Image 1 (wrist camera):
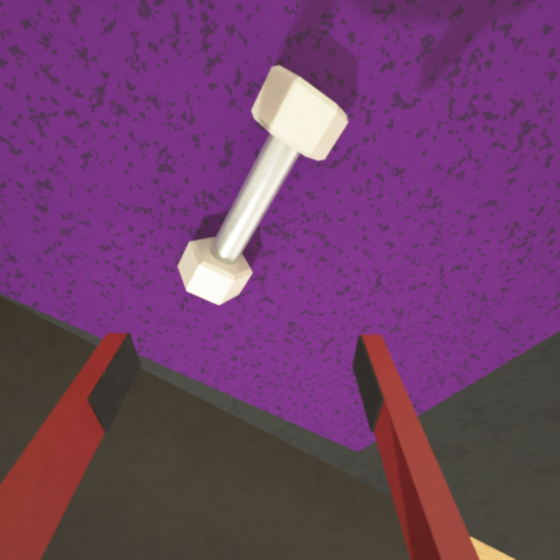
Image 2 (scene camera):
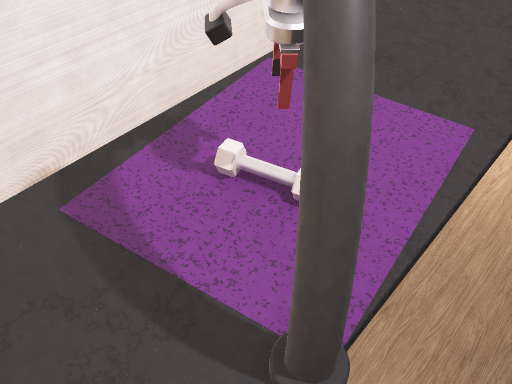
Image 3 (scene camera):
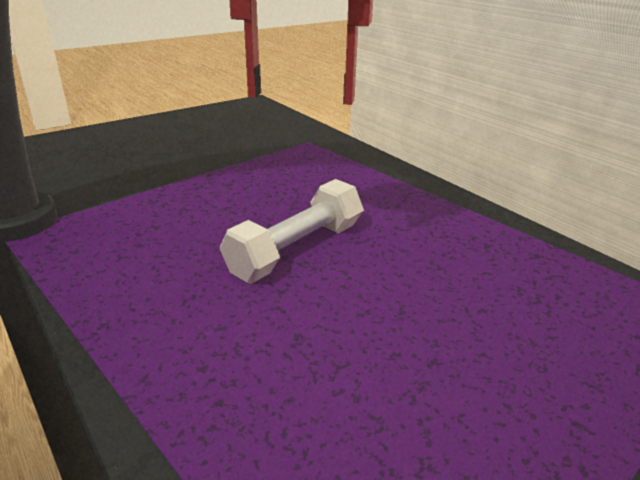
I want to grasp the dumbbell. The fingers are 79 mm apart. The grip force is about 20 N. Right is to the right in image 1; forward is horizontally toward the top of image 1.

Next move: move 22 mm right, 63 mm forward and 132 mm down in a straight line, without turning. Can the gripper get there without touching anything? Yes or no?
Yes
